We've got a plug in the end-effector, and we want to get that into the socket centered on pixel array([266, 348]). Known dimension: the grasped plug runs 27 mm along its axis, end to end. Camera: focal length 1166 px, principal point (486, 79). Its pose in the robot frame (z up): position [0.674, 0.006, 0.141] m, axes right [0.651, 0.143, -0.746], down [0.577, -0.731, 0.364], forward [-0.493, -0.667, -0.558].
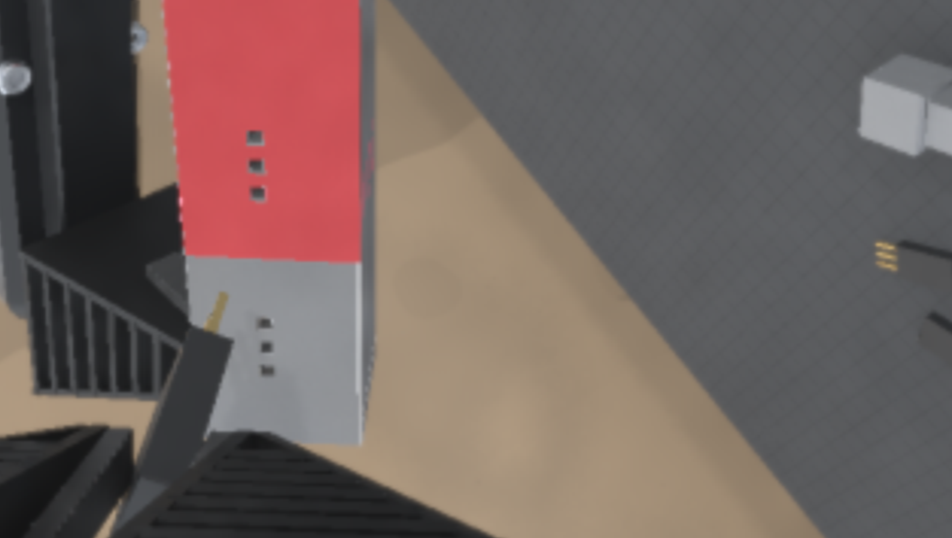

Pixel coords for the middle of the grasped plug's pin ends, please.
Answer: (212, 319)
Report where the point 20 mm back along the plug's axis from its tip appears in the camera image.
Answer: (164, 462)
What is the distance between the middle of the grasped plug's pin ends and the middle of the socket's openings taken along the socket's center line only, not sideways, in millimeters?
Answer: 6.5 mm
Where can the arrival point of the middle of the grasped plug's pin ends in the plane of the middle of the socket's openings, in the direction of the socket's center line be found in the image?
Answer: (225, 282)
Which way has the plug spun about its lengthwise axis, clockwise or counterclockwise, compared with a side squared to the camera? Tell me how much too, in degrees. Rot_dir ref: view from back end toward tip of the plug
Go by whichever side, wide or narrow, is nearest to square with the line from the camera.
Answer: Clockwise, 5°
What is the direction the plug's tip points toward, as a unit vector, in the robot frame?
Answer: [-0.70, -0.22, -0.68]
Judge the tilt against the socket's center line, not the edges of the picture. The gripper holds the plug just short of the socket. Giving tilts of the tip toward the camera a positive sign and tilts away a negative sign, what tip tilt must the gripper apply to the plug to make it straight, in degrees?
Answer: -2°
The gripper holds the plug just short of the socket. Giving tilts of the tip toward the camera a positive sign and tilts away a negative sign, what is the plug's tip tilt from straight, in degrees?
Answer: +2°
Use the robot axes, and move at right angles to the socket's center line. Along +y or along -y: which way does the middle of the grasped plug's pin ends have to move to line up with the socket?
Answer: -y
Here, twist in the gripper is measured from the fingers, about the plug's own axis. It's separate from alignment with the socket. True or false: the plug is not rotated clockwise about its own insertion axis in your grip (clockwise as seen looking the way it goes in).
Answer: False
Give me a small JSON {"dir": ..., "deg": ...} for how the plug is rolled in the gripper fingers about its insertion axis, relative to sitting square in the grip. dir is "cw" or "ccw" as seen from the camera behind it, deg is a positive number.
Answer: {"dir": "cw", "deg": 23}
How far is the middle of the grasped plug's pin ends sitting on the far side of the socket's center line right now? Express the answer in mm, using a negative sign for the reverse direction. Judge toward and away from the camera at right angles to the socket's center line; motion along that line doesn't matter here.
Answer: -7.8
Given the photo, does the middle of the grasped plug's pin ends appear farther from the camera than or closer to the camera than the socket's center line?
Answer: Closer
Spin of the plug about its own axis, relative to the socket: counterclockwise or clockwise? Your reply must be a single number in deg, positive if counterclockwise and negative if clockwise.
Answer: -23
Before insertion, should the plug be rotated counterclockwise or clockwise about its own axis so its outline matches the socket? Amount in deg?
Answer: Counterclockwise, 23°
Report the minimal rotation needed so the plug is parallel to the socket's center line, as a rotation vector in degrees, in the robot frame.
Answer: [-1, 0, 1]
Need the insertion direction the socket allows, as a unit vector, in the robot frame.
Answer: [-0.69, -0.26, -0.67]
